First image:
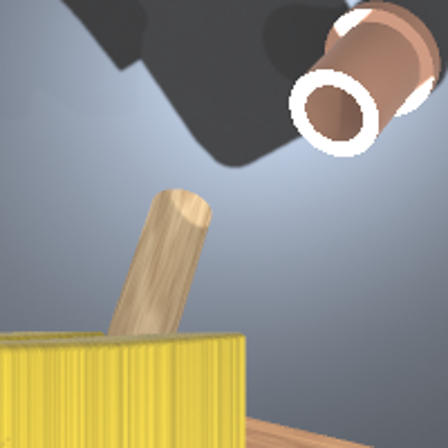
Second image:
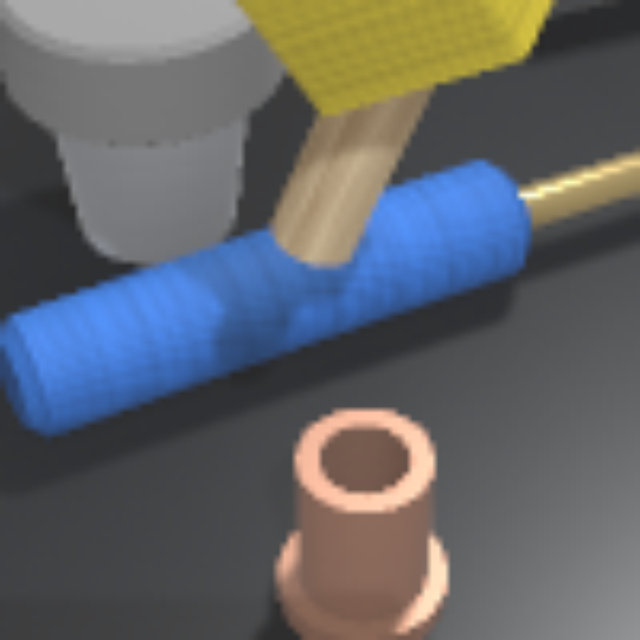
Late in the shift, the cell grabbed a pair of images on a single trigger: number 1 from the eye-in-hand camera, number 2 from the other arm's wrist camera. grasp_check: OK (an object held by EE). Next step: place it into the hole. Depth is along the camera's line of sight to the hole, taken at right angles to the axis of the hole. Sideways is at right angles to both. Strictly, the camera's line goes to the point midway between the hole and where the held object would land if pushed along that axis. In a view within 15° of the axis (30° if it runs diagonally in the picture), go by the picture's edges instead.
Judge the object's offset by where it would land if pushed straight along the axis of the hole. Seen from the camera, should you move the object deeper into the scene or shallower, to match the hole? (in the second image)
Deeper

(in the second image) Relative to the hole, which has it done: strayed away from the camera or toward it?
toward

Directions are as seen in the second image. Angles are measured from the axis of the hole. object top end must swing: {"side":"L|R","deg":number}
{"side":"L","deg":19}

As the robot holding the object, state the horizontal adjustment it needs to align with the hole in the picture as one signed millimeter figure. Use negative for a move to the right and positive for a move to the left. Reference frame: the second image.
-4.7 mm

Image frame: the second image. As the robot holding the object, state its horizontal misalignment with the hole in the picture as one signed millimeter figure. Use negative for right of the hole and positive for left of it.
+4.7 mm
